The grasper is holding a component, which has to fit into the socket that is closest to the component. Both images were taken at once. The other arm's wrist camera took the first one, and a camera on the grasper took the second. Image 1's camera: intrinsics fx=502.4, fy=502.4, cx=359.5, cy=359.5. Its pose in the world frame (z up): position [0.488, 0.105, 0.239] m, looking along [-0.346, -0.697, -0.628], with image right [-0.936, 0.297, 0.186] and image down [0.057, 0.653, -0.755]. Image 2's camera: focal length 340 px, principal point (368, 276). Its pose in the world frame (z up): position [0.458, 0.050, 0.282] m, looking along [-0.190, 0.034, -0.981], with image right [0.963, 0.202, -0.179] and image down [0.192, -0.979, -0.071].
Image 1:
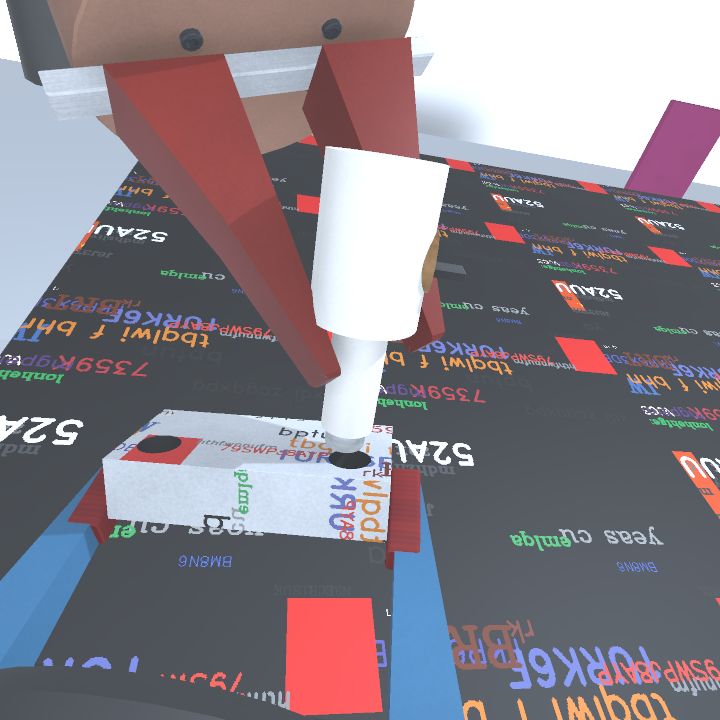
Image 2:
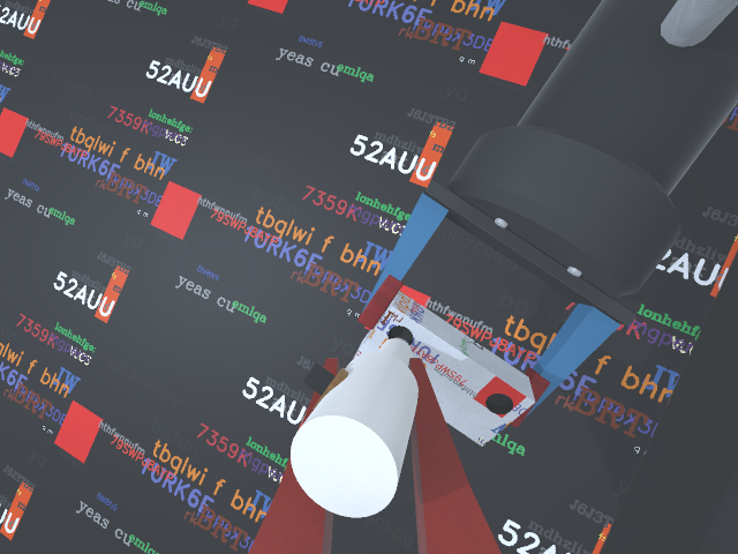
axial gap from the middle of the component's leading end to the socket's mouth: 2.9 mm
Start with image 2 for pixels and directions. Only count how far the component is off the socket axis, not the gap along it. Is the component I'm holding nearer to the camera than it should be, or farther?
It's farther than it should be.
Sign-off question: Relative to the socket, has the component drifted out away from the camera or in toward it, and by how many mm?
Out away from the camera, 3.7 mm
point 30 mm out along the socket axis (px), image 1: (355, 341)
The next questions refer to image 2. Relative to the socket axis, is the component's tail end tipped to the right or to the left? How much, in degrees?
3° left
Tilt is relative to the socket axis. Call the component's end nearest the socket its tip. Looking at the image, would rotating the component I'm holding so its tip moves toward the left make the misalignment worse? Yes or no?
No
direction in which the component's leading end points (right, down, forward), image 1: [-0.14, 0.90, 0.41]
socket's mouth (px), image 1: (349, 458)
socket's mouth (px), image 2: (400, 337)
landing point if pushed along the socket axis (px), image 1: (343, 452)
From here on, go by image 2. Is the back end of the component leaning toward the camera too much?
Yes
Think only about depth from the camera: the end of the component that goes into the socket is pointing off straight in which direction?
Away from the camera
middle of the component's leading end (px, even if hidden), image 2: (398, 348)
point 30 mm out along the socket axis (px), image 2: (384, 383)
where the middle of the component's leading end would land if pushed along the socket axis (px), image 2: (399, 345)
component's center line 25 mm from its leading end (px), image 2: (385, 377)
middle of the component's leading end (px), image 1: (344, 441)
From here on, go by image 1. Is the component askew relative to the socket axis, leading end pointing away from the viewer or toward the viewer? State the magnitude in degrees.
9° away
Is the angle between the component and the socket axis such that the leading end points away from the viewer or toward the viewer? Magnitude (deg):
9° away
